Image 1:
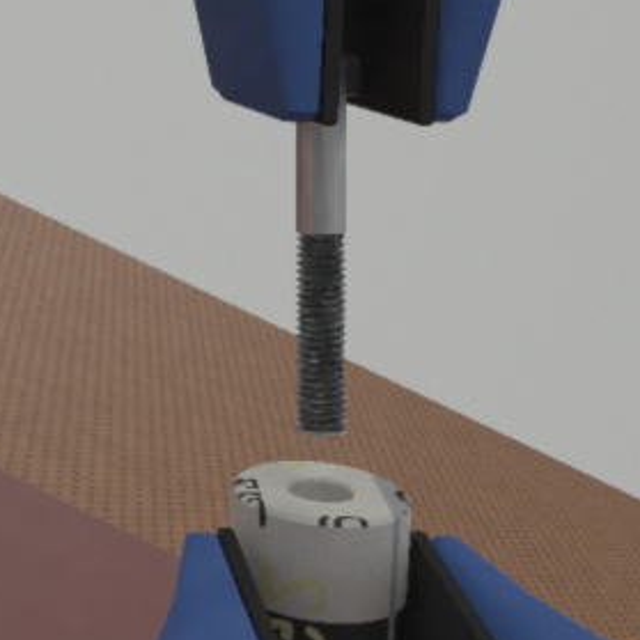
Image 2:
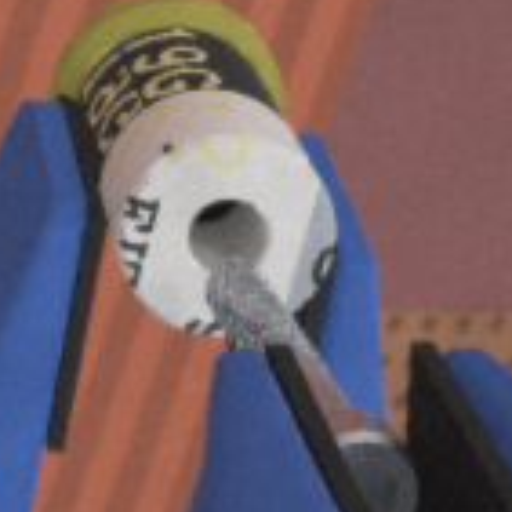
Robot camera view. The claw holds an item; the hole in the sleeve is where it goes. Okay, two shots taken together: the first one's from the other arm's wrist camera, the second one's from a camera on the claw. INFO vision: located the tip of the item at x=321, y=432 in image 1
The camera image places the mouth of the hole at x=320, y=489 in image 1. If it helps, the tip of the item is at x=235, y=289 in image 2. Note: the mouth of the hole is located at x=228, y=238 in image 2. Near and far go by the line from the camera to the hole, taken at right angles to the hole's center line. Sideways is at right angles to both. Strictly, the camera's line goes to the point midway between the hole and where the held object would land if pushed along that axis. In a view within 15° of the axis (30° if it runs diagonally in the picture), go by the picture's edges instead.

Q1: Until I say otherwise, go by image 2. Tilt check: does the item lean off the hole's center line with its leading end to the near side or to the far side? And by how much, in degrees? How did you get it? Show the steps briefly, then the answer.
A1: Leading end at x=235, y=289
20 mm back along its center line: x=315, y=417
If it were straight, that would be at x=313, y=459
The difference has a component of 36.0 px to the near side
At about 17.02 px/mm, that's 36.0 / 17.02 = 2.1 mm
Its back end leans asin(2.1 / 20) = 6° that way, so its leading end points to the far side
Answer: 6 degrees to the far side
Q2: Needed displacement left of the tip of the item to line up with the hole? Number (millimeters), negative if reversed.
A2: -1.0
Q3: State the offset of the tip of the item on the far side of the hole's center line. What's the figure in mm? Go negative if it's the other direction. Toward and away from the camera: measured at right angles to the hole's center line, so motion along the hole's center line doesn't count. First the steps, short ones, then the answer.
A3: Image 2: leading end at x=235, y=289, hole at x=228, y=238
Image 1: leading end at x=321, y=432, hole at x=320, y=489
Let g be the gap along the axis, d the offset away from image 2's camera, and s the offset to the right in image 2
s ≈ -1.0 mm
In image 2 it looks 2.9 mm out along the axis: 0.46 g + 0.89 d + 0.01 s = 2.9
In image 1 it looks 4.4 mm out along the axis: 0.94 g - 0.22 d + 0.25 s = 4.4
Solving: g = 5.1 mm, d = 0.6 mm
Answer: 0.6
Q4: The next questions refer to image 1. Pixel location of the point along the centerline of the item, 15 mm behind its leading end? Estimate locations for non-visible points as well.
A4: x=320, y=241
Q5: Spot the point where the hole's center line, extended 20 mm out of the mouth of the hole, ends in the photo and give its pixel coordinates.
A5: x=331, y=242
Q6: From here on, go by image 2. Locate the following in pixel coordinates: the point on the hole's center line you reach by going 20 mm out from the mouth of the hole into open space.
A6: x=302, y=394
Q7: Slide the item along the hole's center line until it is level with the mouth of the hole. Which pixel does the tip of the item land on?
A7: x=218, y=253
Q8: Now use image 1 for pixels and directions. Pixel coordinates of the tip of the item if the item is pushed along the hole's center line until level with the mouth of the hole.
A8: x=318, y=494
